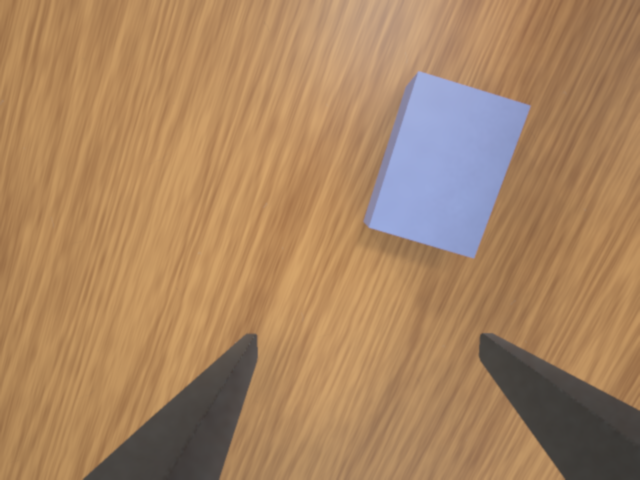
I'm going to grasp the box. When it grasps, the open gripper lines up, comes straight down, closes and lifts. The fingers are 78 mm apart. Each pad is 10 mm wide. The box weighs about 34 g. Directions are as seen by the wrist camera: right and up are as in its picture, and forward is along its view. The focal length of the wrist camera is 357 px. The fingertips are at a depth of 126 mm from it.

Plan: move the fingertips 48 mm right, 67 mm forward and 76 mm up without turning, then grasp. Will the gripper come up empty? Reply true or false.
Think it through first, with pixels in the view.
Open fingertips: [368, 169] and [513, 168]
Their height above the table: 19 mm
Way in: clear.
The fingers overlap it by 10 mm from their tips.
Width at the pads: 64 mm
Once gripped, the pads press on it about 15° from head-on.
Weight: about 34 g
Center of mass: [438, 169], 1 mm horizontally from the middle of where it's gripped
The pads can hold that.
Answer: false
